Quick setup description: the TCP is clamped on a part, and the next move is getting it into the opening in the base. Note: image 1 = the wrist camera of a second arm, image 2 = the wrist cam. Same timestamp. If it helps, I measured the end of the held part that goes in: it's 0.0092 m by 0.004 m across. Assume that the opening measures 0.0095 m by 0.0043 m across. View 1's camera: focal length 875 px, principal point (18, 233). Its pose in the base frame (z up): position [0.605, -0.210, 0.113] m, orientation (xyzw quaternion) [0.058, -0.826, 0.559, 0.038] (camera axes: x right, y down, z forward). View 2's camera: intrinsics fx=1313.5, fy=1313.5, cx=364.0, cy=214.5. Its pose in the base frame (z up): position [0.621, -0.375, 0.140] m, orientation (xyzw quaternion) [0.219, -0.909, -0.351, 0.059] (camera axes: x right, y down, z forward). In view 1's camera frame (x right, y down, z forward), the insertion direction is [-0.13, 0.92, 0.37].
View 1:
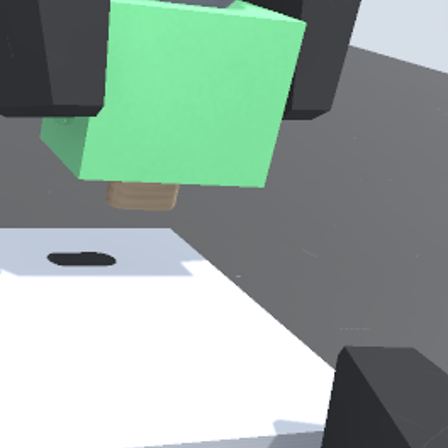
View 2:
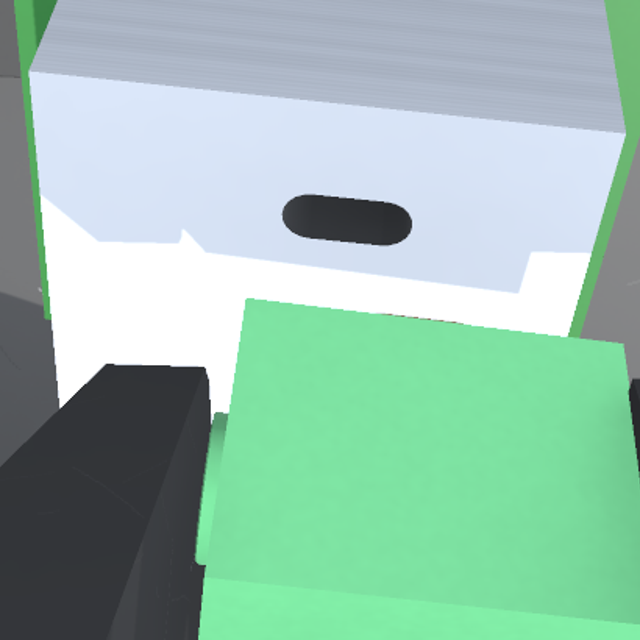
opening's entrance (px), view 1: (81, 259)
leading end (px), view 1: (139, 204)
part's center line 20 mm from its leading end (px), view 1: (171, 47)
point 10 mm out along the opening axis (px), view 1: (94, 187)
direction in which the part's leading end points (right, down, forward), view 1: [-0.14, 0.92, 0.38]
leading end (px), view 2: (417, 336)
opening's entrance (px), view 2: (347, 220)
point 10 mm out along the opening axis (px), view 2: (338, 319)
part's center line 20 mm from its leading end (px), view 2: (413, 591)
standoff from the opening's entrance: 8.6 mm
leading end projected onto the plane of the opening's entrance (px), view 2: (419, 251)
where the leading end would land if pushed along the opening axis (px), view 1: (127, 266)
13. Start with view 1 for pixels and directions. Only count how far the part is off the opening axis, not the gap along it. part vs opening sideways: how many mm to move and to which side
6.0 mm, left
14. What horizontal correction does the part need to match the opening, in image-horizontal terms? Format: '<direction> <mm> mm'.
left 6.0 mm
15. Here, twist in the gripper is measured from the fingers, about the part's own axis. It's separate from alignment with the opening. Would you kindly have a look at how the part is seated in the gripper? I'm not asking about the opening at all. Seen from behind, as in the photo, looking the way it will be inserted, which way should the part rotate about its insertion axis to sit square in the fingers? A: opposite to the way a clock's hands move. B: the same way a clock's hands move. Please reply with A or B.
A
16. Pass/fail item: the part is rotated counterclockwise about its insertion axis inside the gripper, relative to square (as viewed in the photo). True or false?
False
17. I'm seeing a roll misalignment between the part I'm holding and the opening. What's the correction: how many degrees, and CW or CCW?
2° CCW
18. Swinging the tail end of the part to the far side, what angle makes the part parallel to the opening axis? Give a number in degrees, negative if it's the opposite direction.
0
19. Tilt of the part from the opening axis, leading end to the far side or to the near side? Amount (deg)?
0 deg
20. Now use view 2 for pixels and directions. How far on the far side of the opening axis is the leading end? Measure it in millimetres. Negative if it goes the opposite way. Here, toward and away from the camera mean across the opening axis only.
2.7
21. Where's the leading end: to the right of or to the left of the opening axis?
right
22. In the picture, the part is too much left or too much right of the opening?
Too much right
